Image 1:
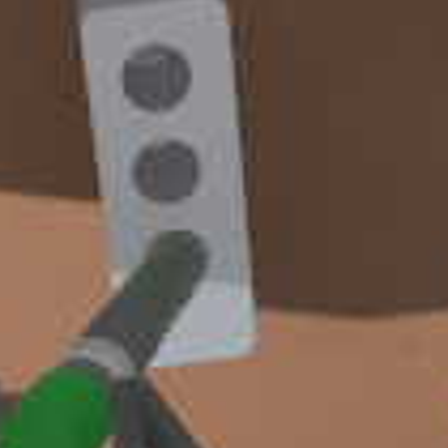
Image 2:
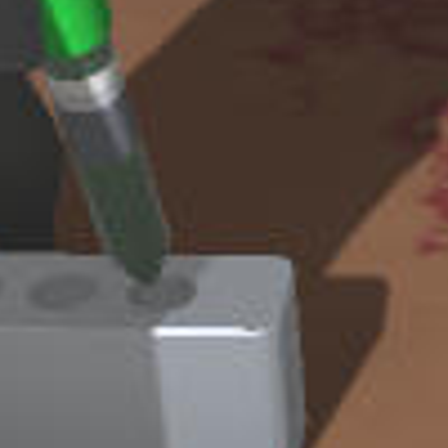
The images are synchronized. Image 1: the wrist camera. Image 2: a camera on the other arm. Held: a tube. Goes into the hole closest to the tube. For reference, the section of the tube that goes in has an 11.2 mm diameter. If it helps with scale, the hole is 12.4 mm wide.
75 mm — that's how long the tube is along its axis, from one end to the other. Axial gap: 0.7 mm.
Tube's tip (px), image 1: (190, 246)
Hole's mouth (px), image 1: (176, 260)
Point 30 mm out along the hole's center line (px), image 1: (191, 331)
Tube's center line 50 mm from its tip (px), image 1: (97, 374)
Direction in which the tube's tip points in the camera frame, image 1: [0.36, -0.40, 0.85]
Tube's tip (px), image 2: (149, 281)
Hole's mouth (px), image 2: (162, 292)
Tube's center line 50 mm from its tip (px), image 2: (84, 79)
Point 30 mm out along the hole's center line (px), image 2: (140, 137)
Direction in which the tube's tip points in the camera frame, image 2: [0.03, 0.54, 0.84]
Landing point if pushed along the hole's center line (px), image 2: (149, 284)
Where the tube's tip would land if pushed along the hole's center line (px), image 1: (190, 244)

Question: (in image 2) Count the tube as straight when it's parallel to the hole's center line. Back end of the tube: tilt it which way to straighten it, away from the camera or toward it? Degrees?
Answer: Away from the camera, 20.9°

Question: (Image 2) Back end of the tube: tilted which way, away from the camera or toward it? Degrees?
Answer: Toward the camera, 20.9°

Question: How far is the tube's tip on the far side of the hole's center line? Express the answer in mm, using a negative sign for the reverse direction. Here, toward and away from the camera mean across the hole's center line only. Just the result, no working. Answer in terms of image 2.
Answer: 3.5

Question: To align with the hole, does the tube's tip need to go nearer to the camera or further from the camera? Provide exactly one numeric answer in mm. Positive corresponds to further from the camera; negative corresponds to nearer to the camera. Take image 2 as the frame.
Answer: -3.5

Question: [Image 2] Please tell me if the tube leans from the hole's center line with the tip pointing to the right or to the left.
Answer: Right

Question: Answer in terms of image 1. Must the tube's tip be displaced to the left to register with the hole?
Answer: Yes

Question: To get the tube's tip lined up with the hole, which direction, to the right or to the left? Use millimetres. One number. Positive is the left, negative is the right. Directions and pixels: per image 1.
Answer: 3.1
